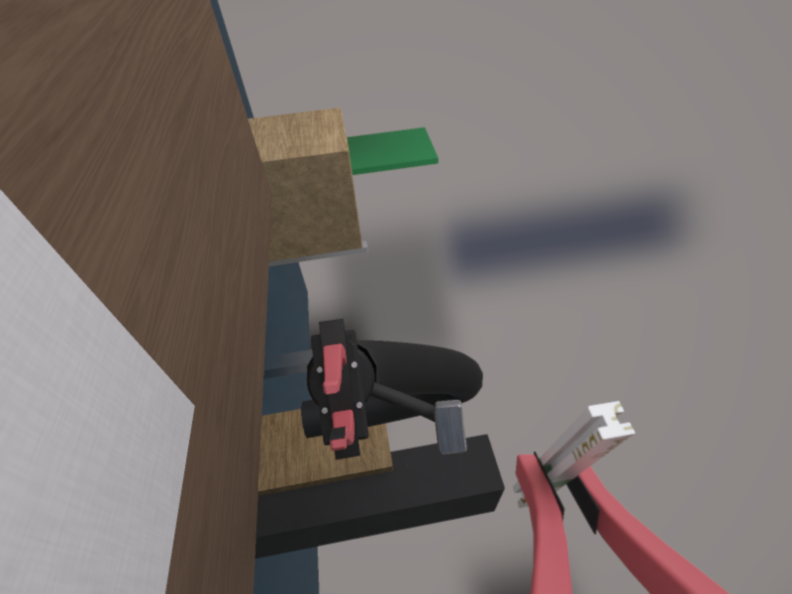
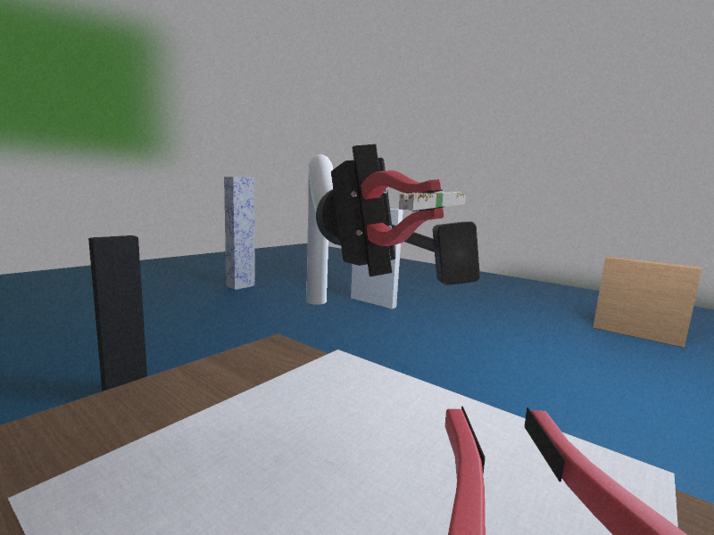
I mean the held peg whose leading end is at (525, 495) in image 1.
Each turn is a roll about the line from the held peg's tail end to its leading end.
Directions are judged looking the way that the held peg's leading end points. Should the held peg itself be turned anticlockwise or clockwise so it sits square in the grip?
clockwise
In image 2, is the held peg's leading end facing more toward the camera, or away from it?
toward
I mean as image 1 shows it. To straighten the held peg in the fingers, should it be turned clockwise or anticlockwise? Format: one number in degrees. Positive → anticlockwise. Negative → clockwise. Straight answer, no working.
-10.9
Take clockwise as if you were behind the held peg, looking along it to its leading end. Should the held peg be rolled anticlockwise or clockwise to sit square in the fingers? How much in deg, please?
10.9 degrees clockwise
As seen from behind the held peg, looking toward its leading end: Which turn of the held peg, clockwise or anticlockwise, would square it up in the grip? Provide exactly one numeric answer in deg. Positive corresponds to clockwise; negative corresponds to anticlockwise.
10.9
